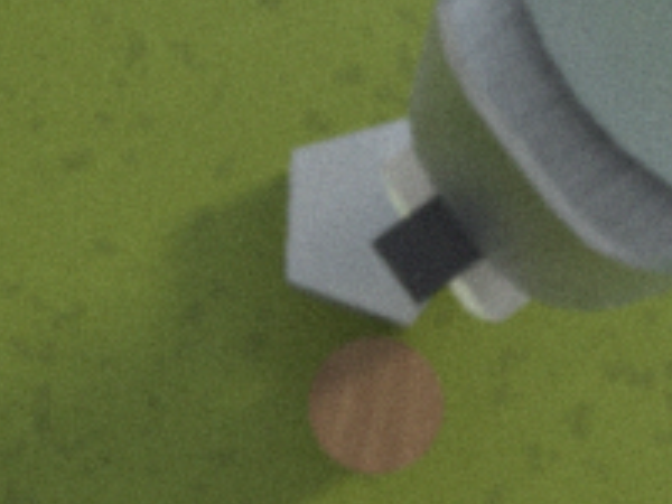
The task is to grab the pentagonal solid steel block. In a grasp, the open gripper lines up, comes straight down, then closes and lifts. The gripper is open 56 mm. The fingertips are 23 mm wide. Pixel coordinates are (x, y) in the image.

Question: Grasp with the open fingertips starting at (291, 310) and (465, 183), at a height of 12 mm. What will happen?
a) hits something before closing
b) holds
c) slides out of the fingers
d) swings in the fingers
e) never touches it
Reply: b
